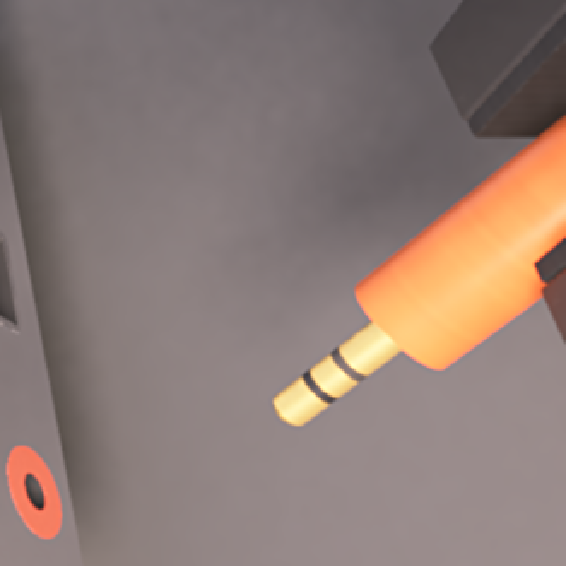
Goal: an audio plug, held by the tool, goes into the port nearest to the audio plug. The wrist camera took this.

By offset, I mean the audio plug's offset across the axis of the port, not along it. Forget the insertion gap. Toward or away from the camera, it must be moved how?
Toward the camera
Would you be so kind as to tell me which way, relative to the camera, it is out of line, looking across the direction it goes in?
Away from the camera
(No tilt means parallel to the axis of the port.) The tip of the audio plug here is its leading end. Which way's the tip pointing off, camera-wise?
Away from the camera.
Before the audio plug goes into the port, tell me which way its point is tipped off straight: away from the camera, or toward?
Away
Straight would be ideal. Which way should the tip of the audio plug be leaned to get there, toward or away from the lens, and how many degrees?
Toward the lens, 7°
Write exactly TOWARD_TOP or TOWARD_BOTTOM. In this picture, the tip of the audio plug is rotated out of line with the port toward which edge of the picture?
TOWARD_BOTTOM
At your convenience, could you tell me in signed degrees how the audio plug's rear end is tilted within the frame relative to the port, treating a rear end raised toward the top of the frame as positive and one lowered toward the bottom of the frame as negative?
+19°
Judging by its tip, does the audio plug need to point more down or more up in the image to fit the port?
up
